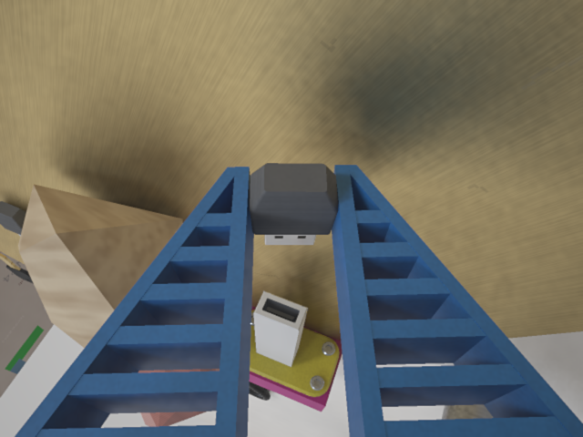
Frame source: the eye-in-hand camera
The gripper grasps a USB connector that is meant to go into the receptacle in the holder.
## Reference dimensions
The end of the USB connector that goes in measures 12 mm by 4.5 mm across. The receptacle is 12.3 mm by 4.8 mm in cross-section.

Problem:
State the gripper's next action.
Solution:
Swing the USB connector's rear end 9.4° to the far side, pivoting on its leading end. Turn it 22.4° clockwise, as seen from its rear end. Shift the USB connector 1 mm left and 2 mm to the near side. Then slide it straight in.
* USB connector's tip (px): [289, 236]
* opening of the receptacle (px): [280, 310]
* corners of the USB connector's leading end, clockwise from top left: [265, 228], [313, 228], [313, 245], [264, 245]
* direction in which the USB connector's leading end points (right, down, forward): [-0.04, 0.40, 0.92]
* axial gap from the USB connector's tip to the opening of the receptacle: 47 mm
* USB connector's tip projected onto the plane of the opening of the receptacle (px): [282, 305]
